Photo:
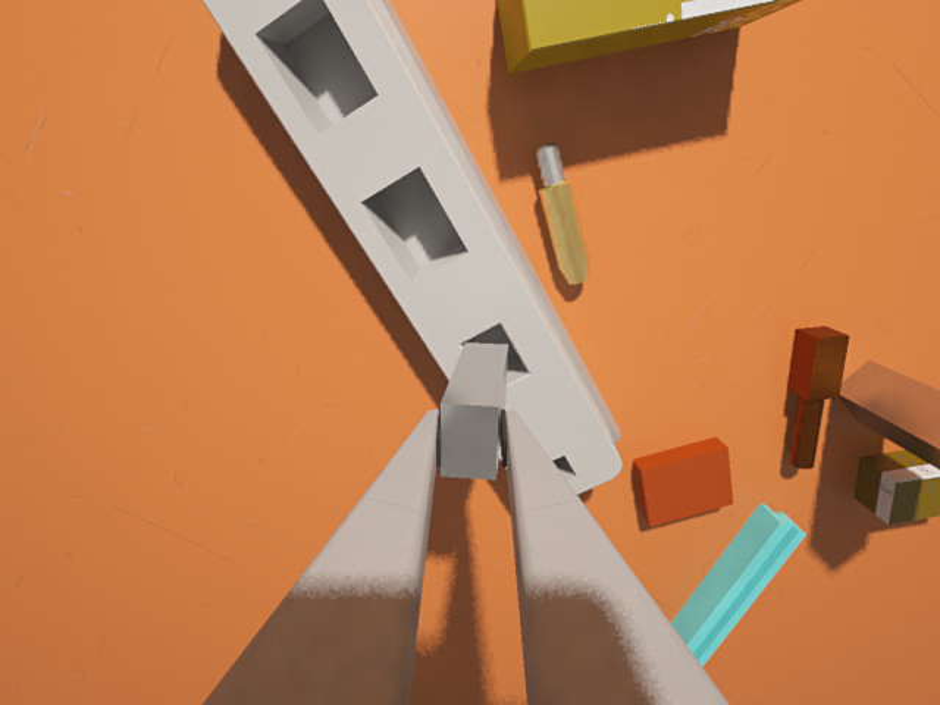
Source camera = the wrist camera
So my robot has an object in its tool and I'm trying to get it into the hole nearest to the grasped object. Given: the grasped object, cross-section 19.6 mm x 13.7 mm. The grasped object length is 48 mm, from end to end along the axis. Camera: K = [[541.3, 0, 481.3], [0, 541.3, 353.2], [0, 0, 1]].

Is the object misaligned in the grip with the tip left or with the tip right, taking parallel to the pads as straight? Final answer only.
right
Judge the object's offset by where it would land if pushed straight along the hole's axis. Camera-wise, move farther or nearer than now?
Farther
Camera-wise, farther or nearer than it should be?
Nearer
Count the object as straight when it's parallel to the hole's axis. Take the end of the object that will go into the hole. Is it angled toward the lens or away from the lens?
Away from the lens
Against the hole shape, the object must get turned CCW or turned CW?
CCW
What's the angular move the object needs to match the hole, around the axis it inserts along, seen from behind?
30.5 degrees counterclockwise
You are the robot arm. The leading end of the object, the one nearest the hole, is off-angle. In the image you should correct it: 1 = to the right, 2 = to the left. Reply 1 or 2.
2
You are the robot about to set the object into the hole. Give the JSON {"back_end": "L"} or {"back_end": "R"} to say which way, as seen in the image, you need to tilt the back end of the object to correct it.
{"back_end": "R"}
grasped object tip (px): (485, 372)
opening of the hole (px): (495, 359)
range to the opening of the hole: 18.9 cm
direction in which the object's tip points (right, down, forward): [0.09, -0.32, 0.94]
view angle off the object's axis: 21.2°
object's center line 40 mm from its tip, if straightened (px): (485, 438)
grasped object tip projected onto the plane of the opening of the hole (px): (485, 355)
